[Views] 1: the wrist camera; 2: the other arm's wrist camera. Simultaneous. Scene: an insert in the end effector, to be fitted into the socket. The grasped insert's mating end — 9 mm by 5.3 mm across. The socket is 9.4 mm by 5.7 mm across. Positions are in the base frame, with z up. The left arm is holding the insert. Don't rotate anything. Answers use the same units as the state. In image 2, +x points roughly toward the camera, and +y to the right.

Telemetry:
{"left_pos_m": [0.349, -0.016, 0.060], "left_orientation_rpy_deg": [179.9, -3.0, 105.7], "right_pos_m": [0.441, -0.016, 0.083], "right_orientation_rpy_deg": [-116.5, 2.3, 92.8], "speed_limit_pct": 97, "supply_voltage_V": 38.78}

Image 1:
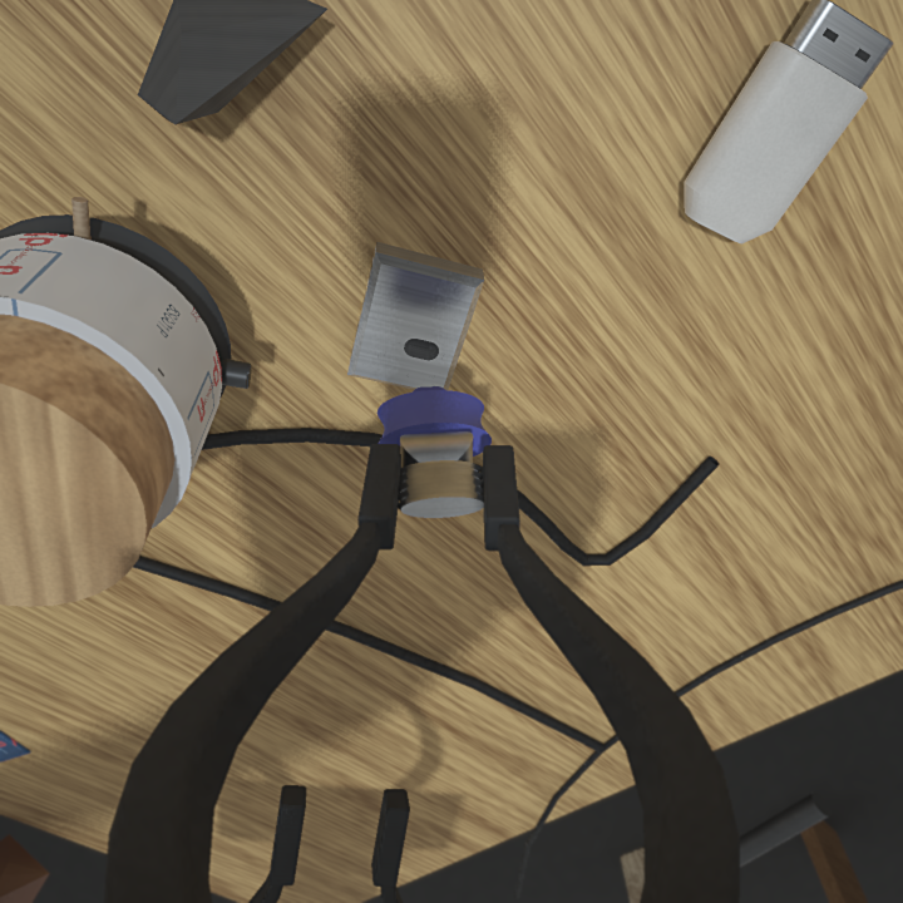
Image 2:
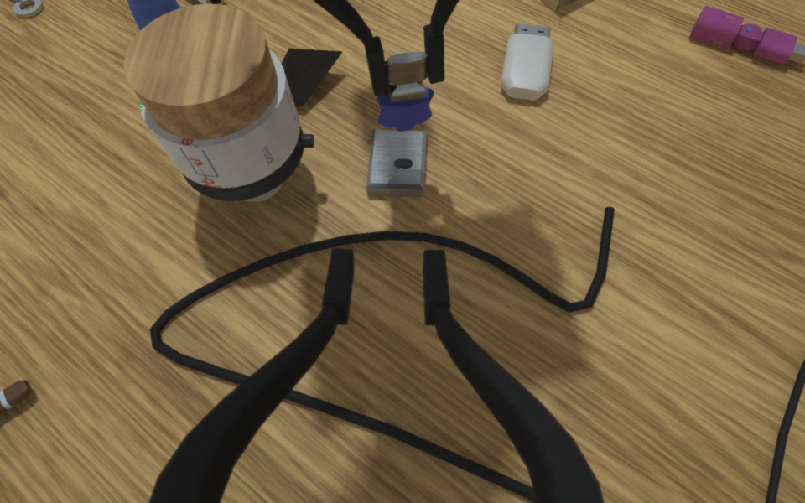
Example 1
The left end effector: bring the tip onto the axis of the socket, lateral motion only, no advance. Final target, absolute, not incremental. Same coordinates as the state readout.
[0.351, -0.017, 0.060]
